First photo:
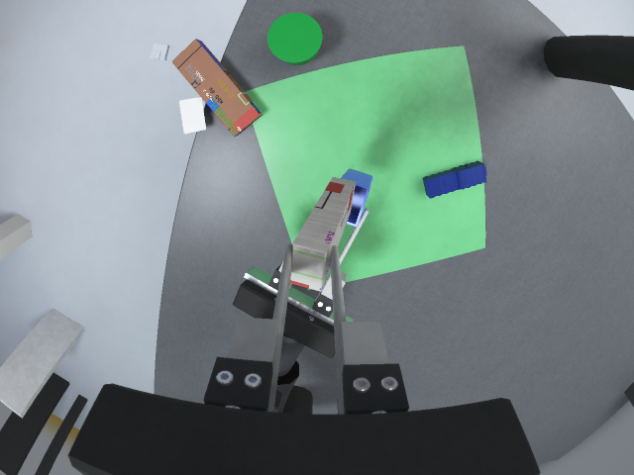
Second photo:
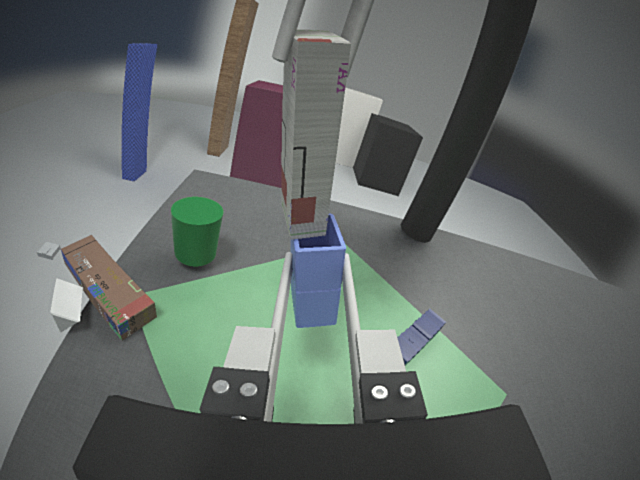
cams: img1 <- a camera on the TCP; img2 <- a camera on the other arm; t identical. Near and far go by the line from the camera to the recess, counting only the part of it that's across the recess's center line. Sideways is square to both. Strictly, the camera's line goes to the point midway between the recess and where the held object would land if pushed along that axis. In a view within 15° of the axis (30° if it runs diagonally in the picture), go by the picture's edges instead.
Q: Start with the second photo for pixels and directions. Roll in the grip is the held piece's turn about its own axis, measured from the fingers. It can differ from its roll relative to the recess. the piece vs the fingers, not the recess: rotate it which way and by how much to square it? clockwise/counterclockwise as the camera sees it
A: counterclockwise, 4°

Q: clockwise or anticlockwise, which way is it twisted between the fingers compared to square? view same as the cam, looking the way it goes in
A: clockwise

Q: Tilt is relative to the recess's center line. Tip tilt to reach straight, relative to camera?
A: 12° toward the camera.

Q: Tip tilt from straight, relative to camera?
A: 12° away from the camera.

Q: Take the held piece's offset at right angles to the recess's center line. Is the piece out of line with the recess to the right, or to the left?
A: left

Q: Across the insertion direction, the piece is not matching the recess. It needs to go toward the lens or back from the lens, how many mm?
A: Toward the lens, 4.1 mm.

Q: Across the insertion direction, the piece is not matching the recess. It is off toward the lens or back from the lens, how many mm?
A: Back from the lens, 4.1 mm.

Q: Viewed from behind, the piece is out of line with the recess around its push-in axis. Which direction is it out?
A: Counterclockwise

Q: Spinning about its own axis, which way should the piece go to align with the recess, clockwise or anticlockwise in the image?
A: It should go clockwise.

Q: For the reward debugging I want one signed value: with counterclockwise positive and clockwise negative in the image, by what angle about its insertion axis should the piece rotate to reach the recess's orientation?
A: -6°

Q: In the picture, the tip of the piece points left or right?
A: left

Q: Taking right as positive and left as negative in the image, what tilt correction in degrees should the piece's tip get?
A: 2°
